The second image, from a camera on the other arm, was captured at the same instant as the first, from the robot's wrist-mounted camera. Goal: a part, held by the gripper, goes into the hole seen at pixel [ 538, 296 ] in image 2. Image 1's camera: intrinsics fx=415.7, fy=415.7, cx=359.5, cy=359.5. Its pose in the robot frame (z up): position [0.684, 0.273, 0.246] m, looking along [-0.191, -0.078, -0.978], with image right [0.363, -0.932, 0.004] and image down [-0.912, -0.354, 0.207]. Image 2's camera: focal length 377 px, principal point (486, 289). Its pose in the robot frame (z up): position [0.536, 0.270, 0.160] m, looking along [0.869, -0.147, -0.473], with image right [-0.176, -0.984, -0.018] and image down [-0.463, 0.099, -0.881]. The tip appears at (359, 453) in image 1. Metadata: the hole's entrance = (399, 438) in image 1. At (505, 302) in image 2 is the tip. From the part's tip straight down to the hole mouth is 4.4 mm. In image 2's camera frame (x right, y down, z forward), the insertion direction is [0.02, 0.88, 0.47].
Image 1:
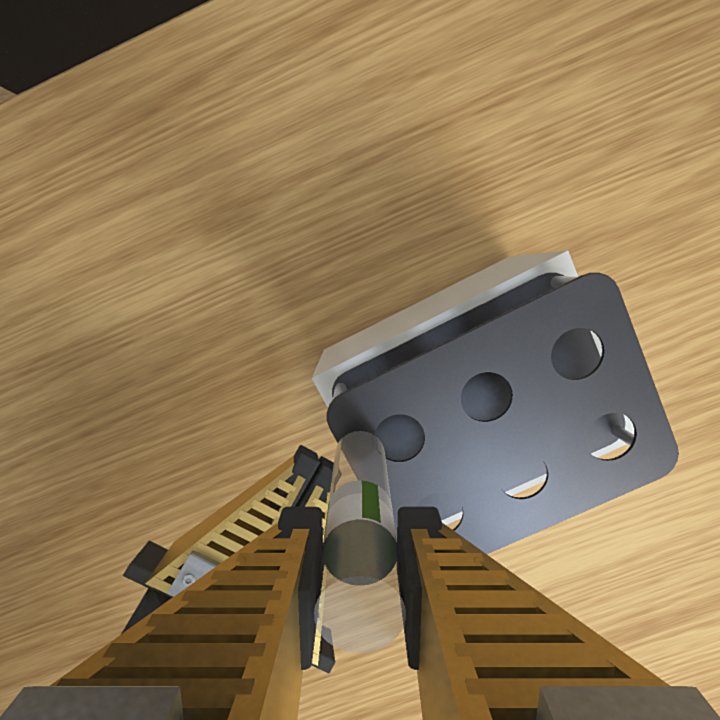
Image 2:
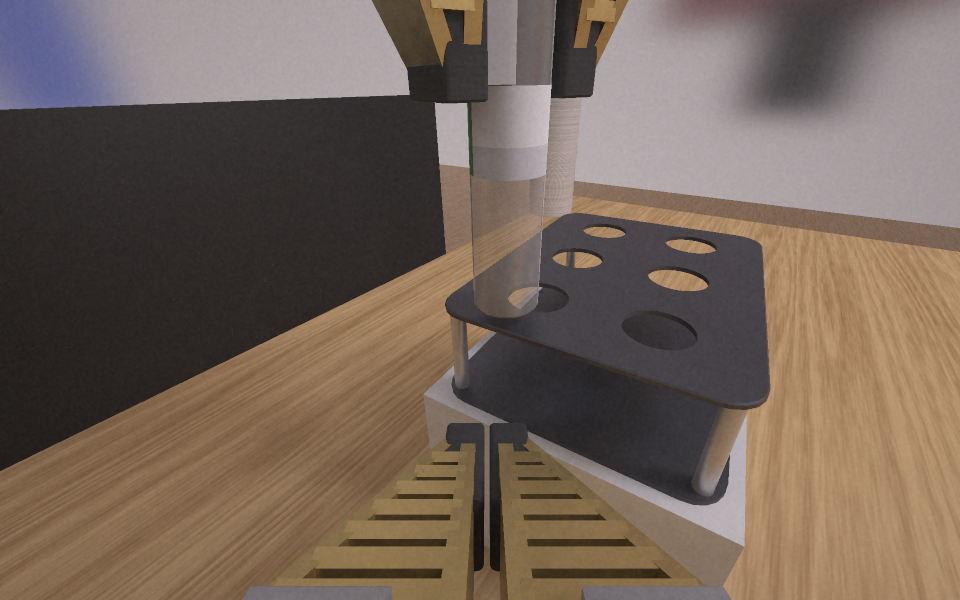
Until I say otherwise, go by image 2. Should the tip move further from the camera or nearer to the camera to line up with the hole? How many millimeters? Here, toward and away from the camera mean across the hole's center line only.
Further, 11.8 mm
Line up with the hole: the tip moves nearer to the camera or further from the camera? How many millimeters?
Further, 11.8 mm
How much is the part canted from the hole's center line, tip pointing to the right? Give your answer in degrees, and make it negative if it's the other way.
0
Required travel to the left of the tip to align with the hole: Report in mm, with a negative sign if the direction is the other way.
-9.4
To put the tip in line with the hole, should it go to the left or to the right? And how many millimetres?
Right, 9.4 mm
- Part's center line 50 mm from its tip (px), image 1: (359, 543)
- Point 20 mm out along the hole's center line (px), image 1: (405, 462)
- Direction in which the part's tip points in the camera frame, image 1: [0.00, -0.22, 0.98]
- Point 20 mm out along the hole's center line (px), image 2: (541, 235)
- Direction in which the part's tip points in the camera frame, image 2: [0.01, 0.87, 0.49]
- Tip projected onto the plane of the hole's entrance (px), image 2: (505, 315)
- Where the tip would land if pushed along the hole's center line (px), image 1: (359, 448)
